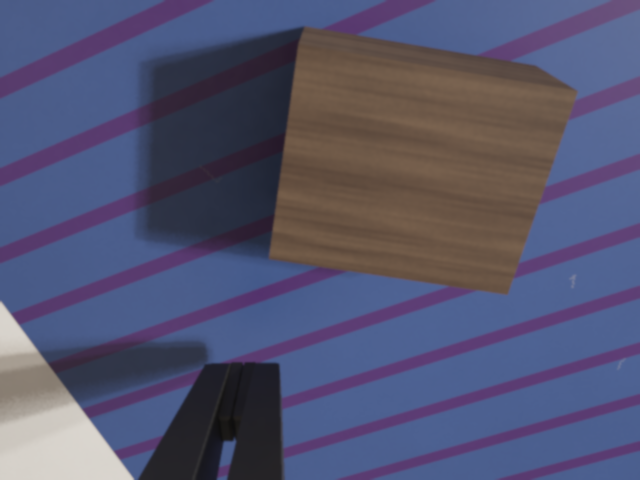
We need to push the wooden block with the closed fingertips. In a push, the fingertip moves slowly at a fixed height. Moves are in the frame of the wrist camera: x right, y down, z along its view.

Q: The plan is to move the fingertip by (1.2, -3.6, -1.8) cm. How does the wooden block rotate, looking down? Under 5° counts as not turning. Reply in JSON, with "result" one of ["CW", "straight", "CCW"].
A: {"result": "CW"}

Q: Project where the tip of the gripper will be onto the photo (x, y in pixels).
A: (304, 183)

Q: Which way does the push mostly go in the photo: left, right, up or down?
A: up

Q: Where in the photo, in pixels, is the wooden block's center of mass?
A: (405, 159)
